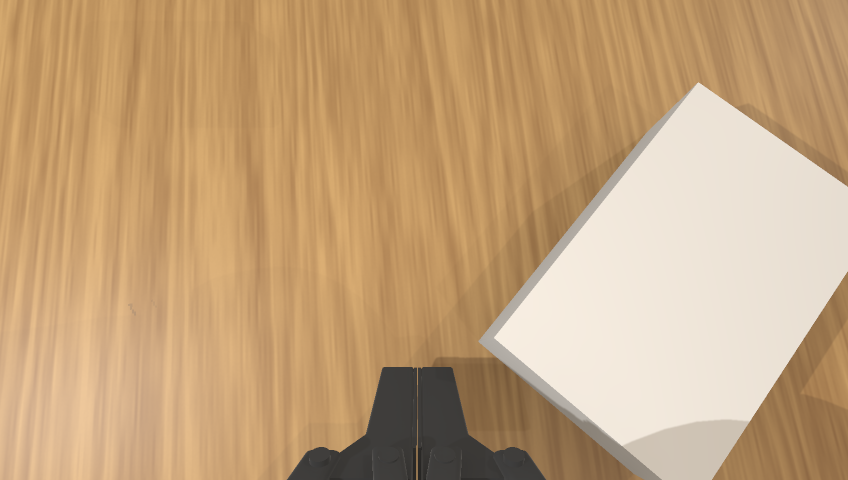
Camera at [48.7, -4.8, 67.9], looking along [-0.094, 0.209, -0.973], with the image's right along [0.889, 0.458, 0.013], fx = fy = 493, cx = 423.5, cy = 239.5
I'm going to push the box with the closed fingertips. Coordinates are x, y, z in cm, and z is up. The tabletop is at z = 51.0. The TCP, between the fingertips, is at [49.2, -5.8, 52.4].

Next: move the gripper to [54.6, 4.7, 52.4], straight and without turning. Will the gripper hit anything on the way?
Yes

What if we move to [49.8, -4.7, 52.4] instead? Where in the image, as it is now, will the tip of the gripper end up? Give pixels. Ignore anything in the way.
[448, 370]

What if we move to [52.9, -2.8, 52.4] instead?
[568, 362]

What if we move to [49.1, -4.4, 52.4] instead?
[434, 351]
